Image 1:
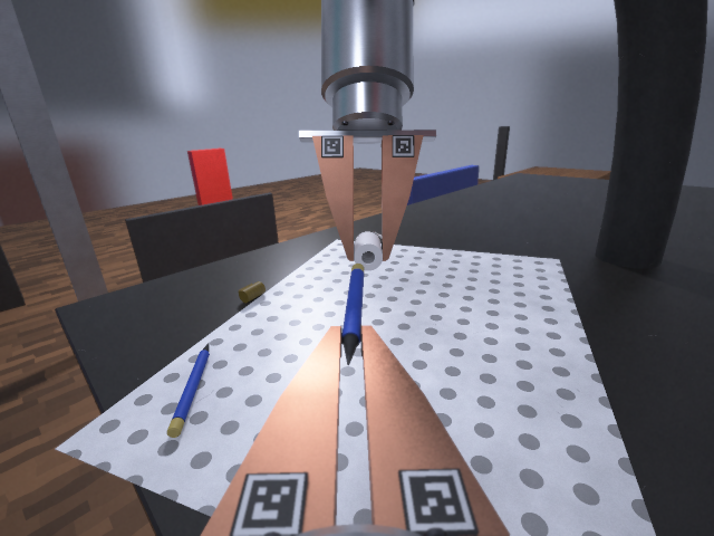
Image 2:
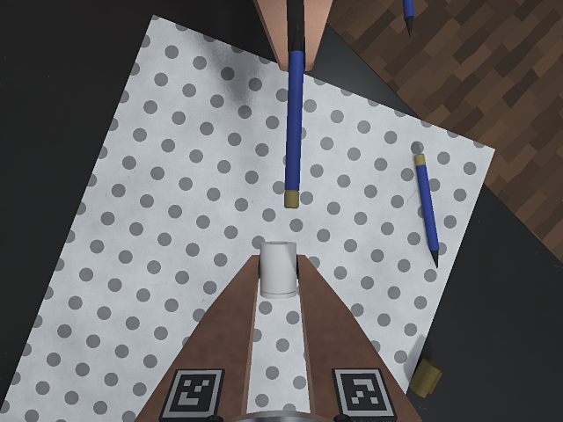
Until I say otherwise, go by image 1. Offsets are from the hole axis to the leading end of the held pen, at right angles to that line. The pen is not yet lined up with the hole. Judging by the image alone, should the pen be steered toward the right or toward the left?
Toward the right
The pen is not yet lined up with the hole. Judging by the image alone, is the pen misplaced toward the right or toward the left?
Toward the left
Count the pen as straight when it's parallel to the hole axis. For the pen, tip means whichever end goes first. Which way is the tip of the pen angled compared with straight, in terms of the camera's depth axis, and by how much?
Away from the camera, 1.8°
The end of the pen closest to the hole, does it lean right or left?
It leans right.
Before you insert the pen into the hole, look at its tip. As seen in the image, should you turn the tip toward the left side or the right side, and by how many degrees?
The left side, 1.9 degrees
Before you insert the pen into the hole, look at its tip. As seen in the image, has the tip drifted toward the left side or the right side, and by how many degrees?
The right side, 1.9 degrees
